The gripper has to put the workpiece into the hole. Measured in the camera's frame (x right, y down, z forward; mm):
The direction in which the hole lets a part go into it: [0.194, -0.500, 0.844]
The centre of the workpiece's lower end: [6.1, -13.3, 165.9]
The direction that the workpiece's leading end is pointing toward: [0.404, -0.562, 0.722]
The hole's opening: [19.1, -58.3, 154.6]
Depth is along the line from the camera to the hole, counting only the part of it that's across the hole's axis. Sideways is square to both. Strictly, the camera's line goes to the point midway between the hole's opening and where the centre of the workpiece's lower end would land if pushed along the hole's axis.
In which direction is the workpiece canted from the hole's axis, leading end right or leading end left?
right
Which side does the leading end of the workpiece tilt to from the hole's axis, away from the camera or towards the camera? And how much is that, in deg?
towards, 11°
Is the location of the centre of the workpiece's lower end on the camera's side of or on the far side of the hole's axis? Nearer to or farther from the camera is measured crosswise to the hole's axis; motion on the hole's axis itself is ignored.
far side
